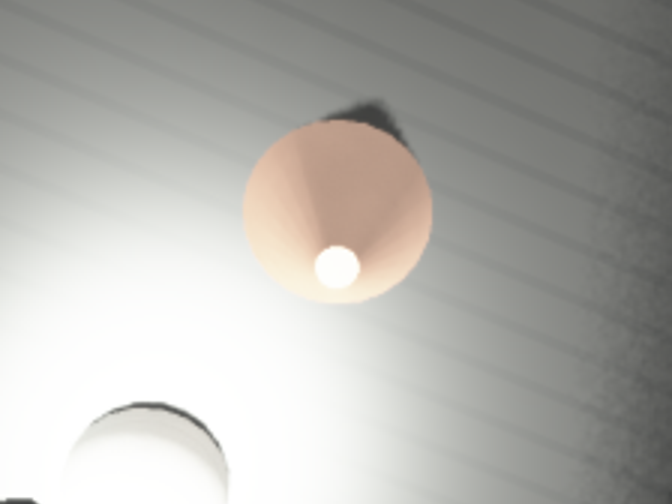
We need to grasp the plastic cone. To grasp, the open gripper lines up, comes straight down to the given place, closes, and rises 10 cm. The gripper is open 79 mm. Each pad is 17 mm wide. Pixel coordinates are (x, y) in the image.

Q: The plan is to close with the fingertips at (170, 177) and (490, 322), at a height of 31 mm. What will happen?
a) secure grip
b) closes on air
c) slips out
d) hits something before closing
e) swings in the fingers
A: a
